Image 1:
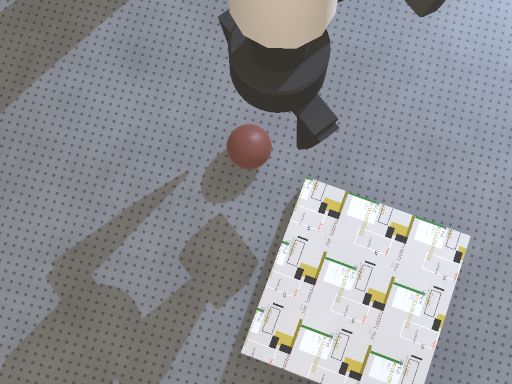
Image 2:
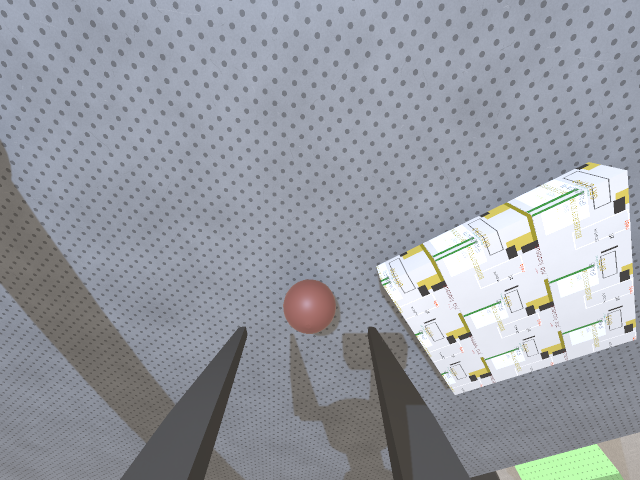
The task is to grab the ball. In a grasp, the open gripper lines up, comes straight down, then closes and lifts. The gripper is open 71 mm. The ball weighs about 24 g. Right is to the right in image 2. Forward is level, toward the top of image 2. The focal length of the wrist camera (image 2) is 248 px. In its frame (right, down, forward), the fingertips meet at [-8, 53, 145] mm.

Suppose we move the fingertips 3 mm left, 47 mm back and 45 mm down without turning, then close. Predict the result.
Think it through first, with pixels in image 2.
Open fingertips: [266, 327] and [351, 327]
Their height above the table: 25 mm
Way in: clear.
The fingers overlap it by 10 mm from their tips.
They meet a corner or a slope.
That's too steep for friction to hold.
Answer: It slips out as the fingers close.

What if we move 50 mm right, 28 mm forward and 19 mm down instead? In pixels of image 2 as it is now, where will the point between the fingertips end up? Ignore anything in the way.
[392, 271]

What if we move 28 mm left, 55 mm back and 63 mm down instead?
[281, 317]
